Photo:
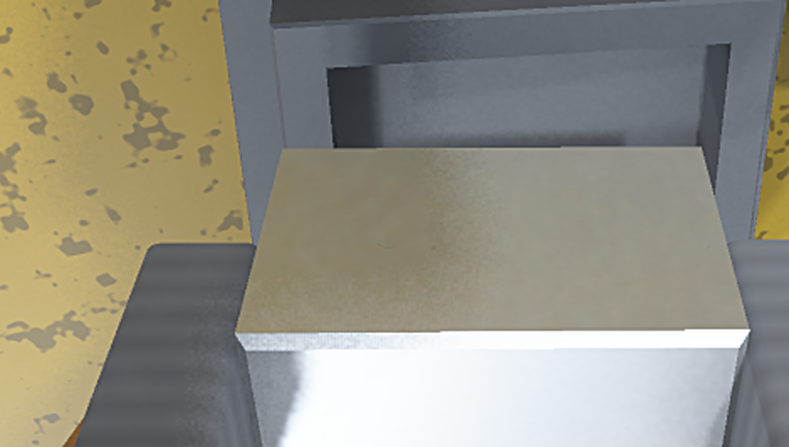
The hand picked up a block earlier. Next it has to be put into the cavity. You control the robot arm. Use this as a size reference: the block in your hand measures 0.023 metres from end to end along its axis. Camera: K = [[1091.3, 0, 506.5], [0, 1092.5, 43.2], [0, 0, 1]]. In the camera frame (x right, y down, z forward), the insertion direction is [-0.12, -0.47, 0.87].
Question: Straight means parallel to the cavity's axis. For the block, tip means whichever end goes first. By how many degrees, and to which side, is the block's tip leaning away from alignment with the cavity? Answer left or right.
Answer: 7 degrees, right
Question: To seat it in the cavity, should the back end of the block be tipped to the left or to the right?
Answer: right
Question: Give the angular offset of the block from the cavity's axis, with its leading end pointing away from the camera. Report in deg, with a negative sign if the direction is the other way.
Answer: -3
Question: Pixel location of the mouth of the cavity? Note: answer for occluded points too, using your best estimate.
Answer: [531, 157]
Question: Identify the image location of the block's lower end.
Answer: [492, 230]
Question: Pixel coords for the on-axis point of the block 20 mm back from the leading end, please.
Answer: [493, 399]
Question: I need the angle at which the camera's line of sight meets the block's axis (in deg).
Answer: 42 degrees
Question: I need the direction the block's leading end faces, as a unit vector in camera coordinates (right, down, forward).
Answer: [-0.01, -0.54, 0.84]
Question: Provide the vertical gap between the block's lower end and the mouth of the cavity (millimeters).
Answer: 11.6 mm
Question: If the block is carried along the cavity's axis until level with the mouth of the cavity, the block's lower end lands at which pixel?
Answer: [480, 161]
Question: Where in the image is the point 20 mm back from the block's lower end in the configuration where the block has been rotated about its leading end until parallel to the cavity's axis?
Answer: [520, 385]
